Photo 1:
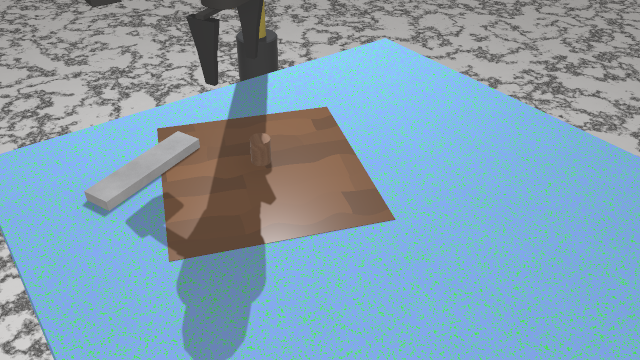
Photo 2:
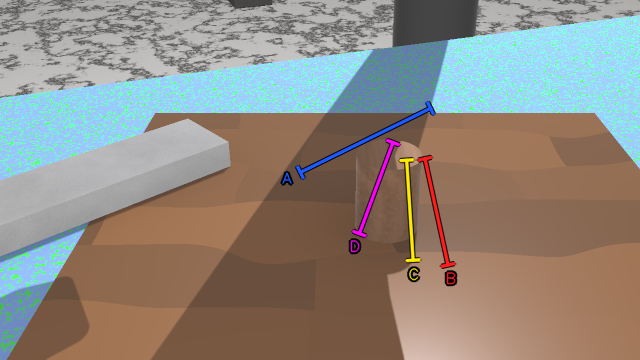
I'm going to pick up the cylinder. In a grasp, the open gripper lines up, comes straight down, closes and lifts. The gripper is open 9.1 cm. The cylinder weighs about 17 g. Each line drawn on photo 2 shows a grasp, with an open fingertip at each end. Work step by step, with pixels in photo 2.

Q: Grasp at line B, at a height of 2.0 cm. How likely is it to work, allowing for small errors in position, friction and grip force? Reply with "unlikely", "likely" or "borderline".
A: Open fingertips: (447, 264) and (425, 158)
Way in: clear.
The fingers overlap it by 2.0 cm from their tips.
They only catch its edge, so the first finger pushes it aside.
Answer: unlikely
